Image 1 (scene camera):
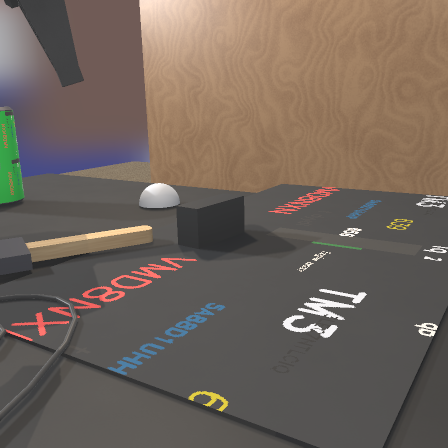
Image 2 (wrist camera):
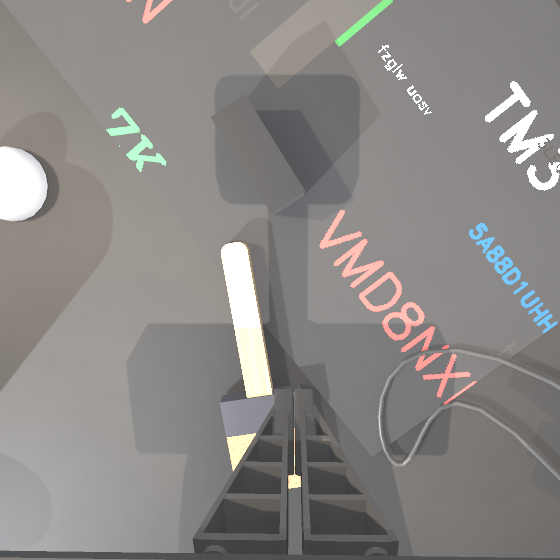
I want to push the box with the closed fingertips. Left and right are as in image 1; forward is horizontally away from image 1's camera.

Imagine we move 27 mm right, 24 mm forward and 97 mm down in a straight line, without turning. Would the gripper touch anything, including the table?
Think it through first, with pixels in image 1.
Path of the gripper's tip: [73, 83] to [125, 203]
Height above the table: 139 mm to 41 mm
Nothing is in the way.
Answer: No
